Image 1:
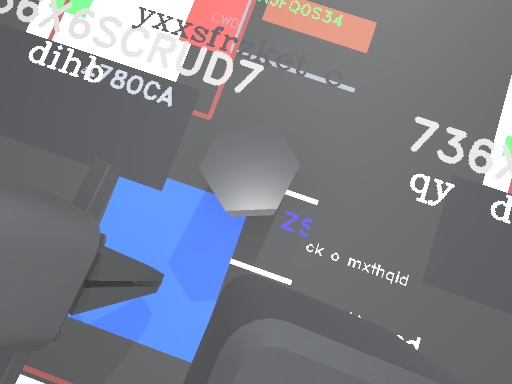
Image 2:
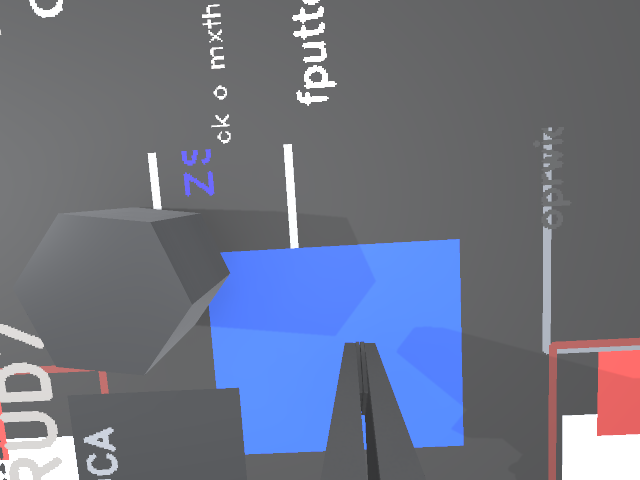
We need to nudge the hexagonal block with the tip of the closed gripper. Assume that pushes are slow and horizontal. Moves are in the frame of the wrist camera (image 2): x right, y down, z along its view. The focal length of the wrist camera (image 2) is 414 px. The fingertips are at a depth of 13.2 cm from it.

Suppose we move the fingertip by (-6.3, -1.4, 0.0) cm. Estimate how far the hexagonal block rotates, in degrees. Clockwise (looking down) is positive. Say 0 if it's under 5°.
15

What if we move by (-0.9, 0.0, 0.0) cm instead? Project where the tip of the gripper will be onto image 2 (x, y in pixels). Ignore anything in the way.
(330, 352)

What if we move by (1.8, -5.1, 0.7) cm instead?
(409, 195)
